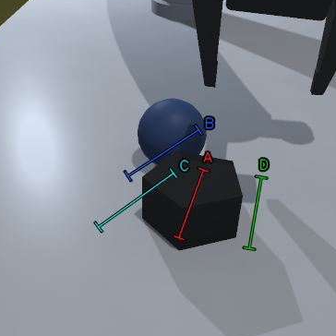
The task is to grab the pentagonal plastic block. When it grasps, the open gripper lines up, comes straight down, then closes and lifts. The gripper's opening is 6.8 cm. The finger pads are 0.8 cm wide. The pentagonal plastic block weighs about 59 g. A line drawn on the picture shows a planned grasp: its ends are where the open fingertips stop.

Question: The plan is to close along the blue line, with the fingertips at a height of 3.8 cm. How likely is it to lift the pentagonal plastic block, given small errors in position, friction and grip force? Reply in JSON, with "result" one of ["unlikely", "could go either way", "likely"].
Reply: {"result": "unlikely"}
